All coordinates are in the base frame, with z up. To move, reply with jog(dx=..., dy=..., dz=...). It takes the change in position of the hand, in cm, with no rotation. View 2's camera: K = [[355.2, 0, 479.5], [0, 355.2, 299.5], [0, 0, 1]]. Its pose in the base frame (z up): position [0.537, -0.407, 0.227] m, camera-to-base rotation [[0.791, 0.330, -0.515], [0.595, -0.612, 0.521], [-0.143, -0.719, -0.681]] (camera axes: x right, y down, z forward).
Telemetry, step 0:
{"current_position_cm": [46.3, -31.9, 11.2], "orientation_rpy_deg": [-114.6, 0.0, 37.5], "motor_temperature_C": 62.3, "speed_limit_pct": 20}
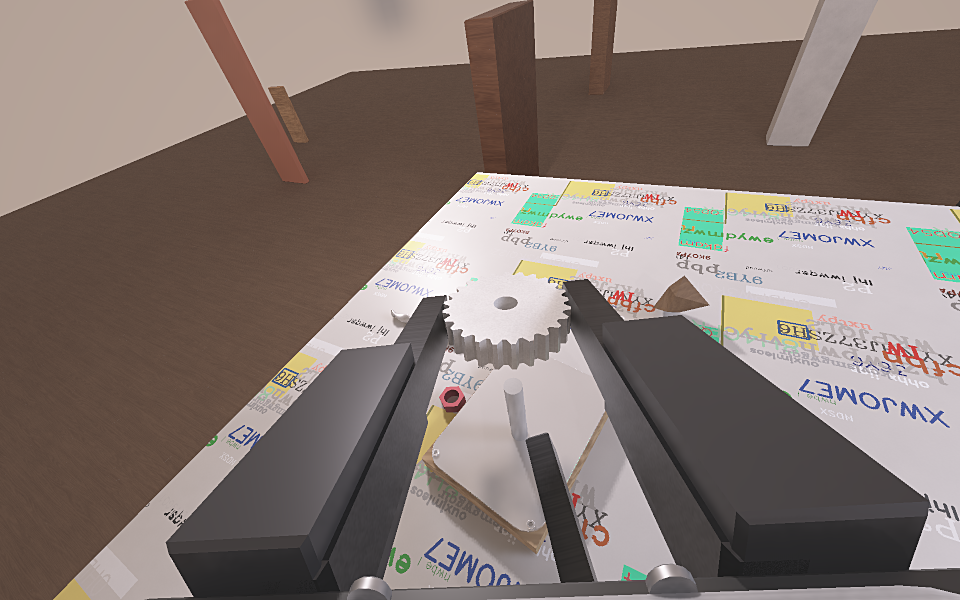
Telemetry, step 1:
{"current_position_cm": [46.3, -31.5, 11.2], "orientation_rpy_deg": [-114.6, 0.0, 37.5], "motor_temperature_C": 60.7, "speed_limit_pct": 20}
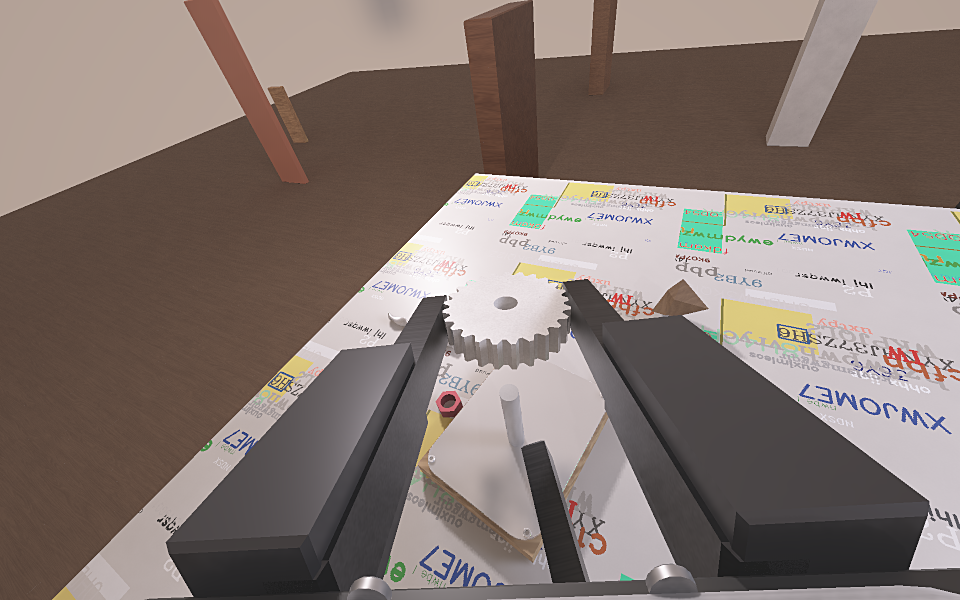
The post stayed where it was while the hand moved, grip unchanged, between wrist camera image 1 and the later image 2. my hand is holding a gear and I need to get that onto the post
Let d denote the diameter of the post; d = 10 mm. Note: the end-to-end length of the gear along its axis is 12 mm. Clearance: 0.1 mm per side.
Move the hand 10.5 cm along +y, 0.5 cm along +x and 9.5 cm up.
jog(dx=0.5, dy=10.5, dz=9.5)

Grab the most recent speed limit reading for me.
20%

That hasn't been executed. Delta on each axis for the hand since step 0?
[0.0, 0.4, 0.0]
